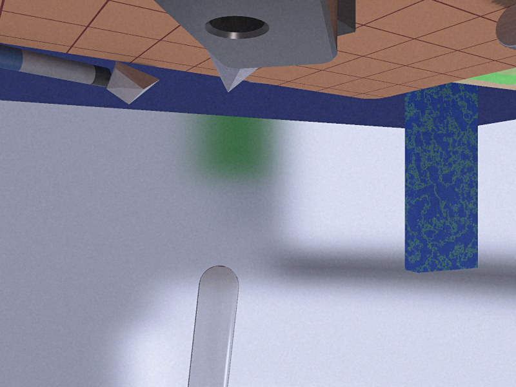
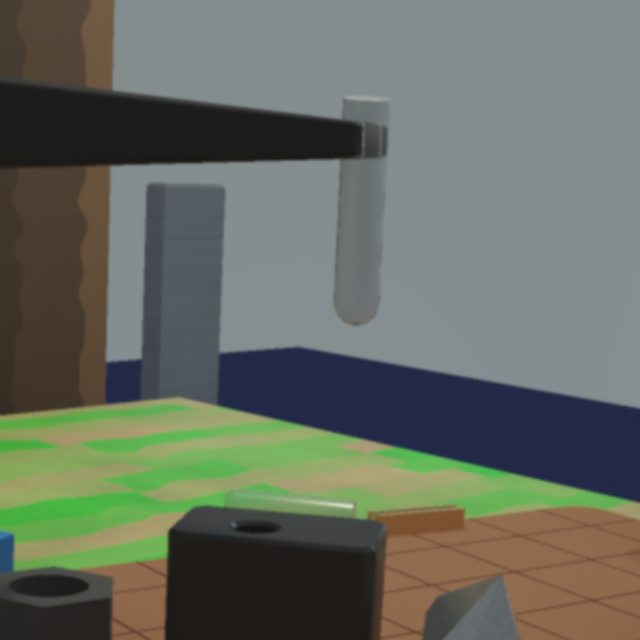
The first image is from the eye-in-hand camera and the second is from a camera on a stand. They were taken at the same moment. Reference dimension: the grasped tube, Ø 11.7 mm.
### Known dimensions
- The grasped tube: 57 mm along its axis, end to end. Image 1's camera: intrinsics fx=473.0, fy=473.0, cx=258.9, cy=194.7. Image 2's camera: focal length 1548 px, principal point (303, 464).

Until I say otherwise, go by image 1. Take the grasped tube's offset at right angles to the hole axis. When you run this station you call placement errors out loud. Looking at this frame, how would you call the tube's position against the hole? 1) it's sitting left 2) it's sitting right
1

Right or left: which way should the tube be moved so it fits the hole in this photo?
right
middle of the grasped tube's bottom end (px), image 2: (355, 324)
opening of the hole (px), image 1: (237, 28)
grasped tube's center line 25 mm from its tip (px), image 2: (360, 227)
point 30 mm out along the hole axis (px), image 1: (237, 159)
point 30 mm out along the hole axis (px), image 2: (259, 419)
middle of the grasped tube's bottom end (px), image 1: (221, 266)

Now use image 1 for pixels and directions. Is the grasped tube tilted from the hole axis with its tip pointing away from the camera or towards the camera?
towards

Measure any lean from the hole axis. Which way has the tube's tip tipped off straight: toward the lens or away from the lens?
Toward the lens, by 3°.

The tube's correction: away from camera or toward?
Toward the camera.

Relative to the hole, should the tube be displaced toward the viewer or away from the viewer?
Toward the viewer
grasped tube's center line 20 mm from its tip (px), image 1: (213, 334)
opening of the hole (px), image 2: (255, 526)
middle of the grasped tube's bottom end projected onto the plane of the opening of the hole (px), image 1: (221, 62)
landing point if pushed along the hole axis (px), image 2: (343, 545)
